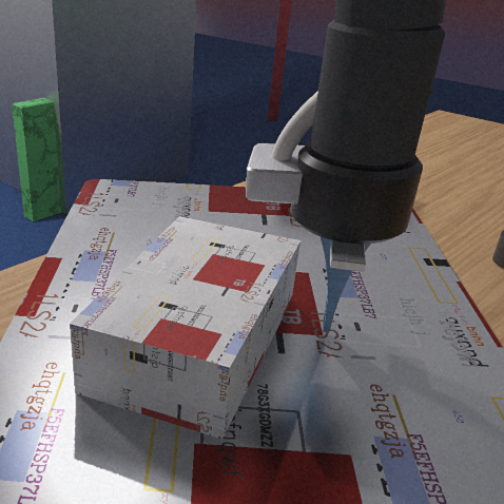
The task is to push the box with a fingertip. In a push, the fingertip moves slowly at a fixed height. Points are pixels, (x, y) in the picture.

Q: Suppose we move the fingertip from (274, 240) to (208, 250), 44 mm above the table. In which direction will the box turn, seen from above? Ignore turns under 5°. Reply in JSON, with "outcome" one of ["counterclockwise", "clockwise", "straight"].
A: {"outcome": "counterclockwise"}
